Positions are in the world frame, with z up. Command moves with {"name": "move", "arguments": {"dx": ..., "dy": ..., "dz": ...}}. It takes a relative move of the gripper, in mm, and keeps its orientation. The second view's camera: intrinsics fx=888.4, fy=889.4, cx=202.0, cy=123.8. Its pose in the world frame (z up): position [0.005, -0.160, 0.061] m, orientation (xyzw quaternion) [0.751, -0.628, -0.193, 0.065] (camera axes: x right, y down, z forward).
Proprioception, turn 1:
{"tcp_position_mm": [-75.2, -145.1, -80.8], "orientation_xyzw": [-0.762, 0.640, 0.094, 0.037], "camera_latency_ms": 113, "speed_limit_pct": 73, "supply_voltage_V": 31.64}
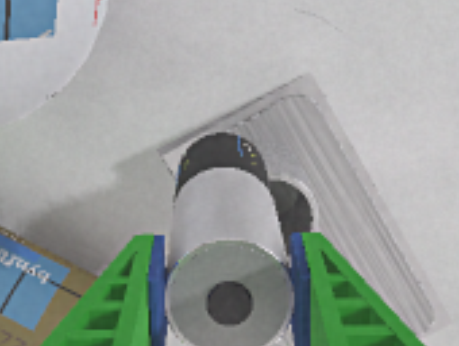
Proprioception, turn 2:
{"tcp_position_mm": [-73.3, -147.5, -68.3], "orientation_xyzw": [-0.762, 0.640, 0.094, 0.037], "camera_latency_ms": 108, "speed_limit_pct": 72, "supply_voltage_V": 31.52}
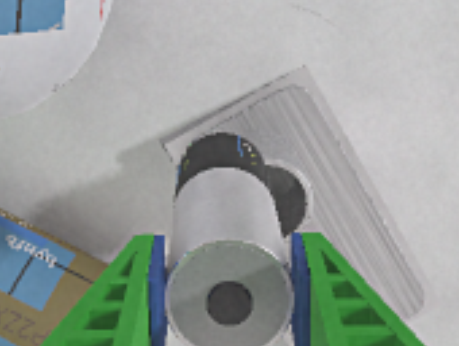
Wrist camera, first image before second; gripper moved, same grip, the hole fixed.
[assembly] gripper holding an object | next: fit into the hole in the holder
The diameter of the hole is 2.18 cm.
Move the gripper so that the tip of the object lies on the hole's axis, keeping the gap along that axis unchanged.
{"name": "move", "arguments": {"dx": -14.5, "dy": -15.1, "dz": -0.6}}

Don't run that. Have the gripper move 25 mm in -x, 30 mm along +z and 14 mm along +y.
{"name": "move", "arguments": {"dx": -25.0, "dy": 14.0, "dz": 30.0}}

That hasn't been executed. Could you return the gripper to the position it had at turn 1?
{"name": "move", "arguments": {"dx": -1.9, "dy": 2.4, "dz": -12.5}}
